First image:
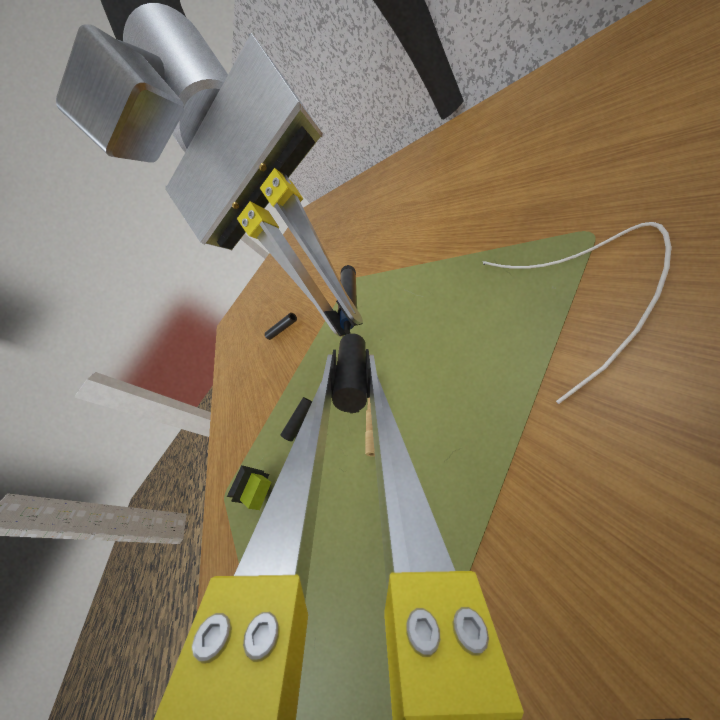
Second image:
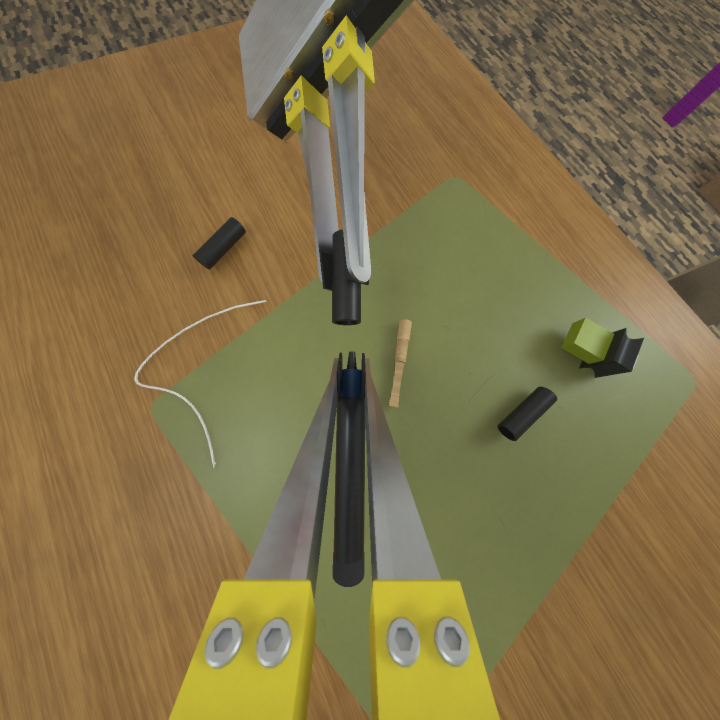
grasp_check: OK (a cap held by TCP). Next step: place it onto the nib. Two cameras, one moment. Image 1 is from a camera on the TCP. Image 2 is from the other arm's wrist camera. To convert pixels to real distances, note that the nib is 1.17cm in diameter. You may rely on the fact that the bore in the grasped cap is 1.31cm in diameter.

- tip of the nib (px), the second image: [352, 351]

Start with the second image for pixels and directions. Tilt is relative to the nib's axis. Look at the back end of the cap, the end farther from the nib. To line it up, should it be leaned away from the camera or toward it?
Away

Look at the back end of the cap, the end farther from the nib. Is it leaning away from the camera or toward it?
Toward it
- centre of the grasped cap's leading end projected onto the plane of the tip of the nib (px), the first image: [352, 330]
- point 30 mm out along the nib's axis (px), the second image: [352, 300]
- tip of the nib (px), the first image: [347, 331]
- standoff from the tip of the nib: 17 mm
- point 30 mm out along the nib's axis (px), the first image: [346, 358]
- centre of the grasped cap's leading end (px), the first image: [352, 344]

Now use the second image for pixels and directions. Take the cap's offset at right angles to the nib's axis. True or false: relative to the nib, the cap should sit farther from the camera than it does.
False

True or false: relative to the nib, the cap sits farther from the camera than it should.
True
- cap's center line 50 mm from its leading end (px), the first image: [349, 399]
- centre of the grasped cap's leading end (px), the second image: [346, 322]
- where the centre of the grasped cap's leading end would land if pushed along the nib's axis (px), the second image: [345, 352]

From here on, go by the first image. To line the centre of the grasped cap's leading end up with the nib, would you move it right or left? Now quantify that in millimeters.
left, 4 mm

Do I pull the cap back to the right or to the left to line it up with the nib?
left
